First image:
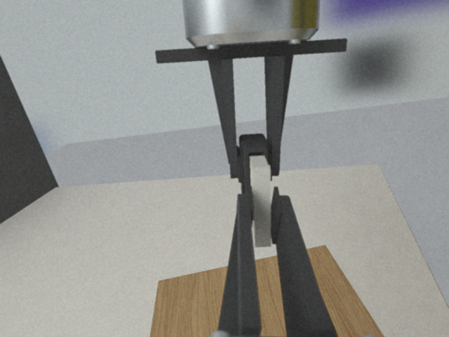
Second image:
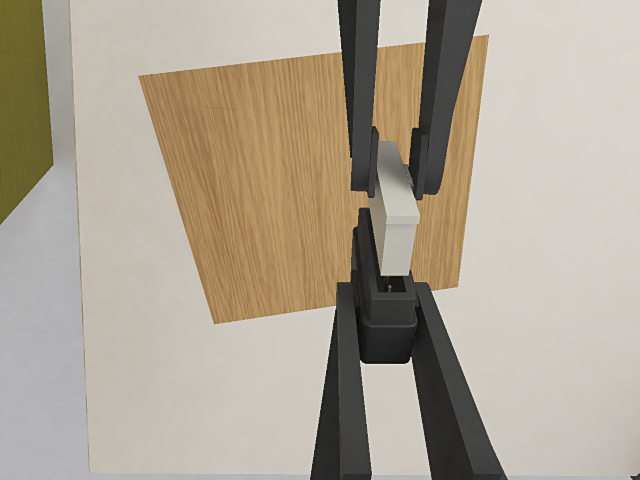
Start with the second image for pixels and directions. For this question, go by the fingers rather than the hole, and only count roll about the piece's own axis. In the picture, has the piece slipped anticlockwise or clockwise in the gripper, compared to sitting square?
anticlockwise
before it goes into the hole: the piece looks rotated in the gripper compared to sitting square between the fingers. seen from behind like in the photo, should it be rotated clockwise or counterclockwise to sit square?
clockwise
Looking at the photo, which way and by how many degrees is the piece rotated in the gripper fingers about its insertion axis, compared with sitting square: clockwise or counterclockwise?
counterclockwise, 5°
